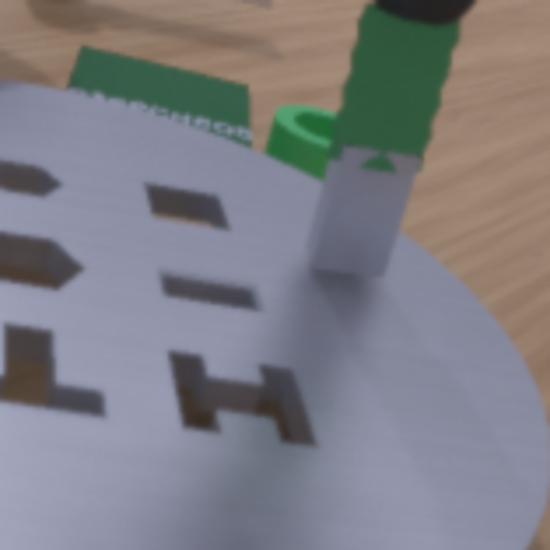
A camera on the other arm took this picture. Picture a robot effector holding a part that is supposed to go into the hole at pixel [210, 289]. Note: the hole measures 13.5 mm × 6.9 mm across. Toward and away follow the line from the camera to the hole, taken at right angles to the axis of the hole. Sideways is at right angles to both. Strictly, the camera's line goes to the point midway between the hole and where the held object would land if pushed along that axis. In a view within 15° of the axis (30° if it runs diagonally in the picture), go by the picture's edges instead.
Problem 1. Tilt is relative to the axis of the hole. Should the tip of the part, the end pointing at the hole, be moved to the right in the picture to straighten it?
No
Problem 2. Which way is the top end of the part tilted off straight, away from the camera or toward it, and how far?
Toward the camera, 4 degrees
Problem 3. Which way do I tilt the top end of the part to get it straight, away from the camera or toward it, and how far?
Away from the camera, 4 degrees
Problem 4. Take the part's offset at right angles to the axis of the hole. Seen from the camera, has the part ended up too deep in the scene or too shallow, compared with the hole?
Too deep
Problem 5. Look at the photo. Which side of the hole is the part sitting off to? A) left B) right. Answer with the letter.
B
